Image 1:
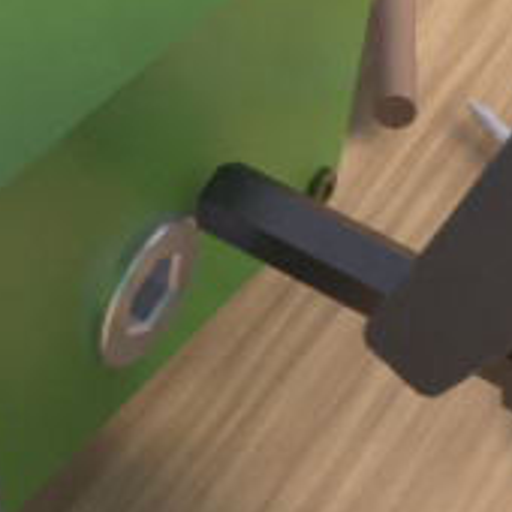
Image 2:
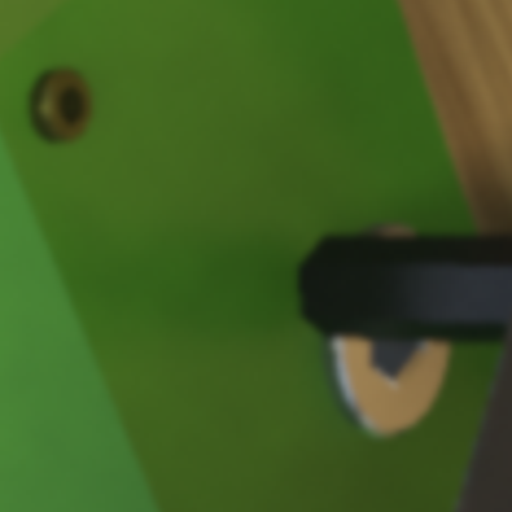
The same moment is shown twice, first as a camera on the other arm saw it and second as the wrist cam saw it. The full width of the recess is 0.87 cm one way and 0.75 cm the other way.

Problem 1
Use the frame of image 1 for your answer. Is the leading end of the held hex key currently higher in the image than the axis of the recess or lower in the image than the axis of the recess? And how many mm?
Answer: 11.9 mm higher

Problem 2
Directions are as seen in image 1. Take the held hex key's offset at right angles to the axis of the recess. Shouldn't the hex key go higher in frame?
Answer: No

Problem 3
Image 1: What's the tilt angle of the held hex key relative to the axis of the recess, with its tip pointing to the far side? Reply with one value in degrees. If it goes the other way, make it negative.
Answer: 0.4

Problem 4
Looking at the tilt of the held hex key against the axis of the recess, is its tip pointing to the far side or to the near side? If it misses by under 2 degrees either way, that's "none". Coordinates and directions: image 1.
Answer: none

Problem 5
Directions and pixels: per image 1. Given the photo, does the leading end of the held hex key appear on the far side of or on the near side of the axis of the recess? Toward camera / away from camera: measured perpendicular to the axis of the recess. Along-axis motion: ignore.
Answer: Far side

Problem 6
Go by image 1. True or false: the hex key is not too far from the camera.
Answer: False
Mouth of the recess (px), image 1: (153,294)
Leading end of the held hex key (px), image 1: (214,192)
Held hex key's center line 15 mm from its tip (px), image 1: (342,259)
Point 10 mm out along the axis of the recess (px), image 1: (237,340)
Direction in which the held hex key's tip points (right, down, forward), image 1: [-0.79, -0.45, 0.42]
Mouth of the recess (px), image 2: (398,328)
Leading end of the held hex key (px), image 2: (321,286)
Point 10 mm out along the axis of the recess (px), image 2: (504,330)
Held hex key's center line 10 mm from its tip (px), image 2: (431,288)
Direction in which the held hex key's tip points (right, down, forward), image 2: [-0.89, 0.06, 0.46]
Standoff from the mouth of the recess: 0.2 mm
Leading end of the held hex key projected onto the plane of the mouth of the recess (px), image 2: (319,285)
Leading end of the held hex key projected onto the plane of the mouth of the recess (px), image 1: (213,191)
